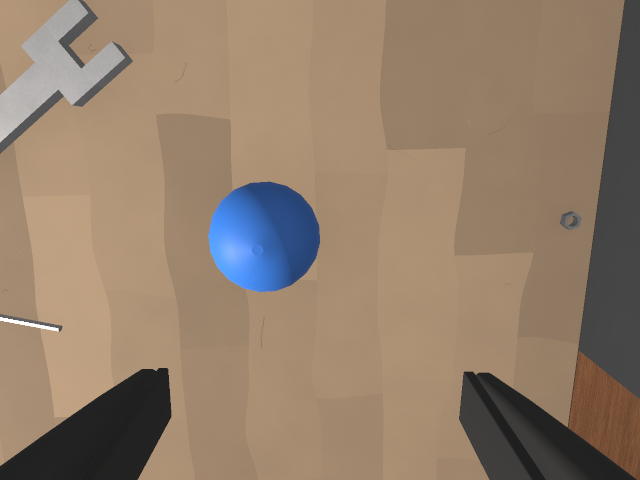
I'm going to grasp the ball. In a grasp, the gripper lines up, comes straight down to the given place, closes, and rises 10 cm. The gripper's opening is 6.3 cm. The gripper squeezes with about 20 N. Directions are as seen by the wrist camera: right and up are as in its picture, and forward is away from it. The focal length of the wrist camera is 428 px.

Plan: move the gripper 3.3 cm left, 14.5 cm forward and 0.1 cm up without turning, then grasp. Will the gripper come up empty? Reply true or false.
true
